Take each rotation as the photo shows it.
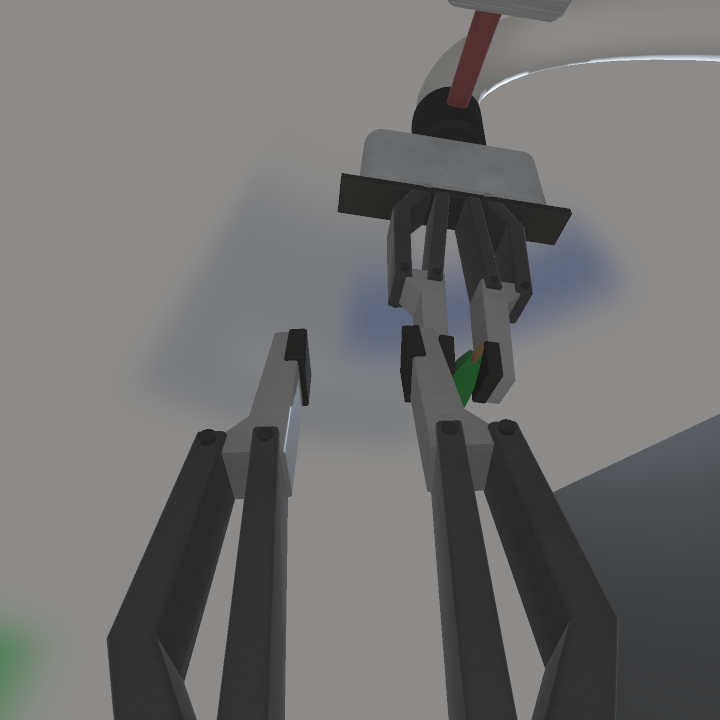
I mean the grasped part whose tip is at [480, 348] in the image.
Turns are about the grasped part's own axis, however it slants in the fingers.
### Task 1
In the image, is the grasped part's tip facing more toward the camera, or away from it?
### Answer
Toward
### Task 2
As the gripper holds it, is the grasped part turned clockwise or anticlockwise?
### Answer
Clockwise
